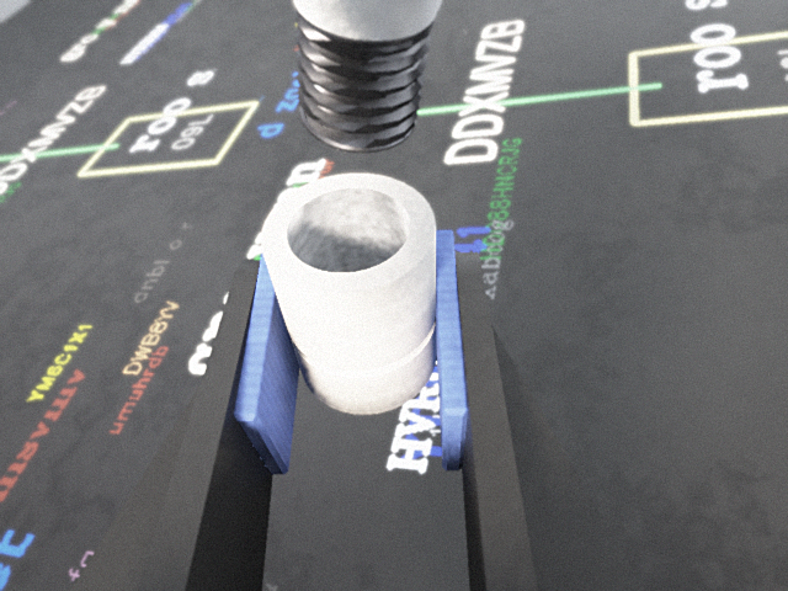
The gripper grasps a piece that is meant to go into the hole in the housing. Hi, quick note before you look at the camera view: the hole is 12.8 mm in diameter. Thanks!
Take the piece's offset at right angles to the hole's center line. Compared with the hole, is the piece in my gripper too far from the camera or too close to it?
It's too far from the camera.

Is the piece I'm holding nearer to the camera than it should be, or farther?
It's farther than it should be.

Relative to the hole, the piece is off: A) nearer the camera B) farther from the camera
B

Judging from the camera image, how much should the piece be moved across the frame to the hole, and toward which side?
2.6 mm toward the left

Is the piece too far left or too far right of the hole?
right

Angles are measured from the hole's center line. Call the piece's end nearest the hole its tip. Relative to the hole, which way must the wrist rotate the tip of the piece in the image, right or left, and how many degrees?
Right, 9 degrees

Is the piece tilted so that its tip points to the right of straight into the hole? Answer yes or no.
no

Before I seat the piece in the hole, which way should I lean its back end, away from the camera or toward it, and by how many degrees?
Away from the camera, by 7 degrees.

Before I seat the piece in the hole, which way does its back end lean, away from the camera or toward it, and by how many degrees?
Toward the camera, by 7 degrees.

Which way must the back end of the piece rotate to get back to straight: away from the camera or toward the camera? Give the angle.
Away from the camera, 7°
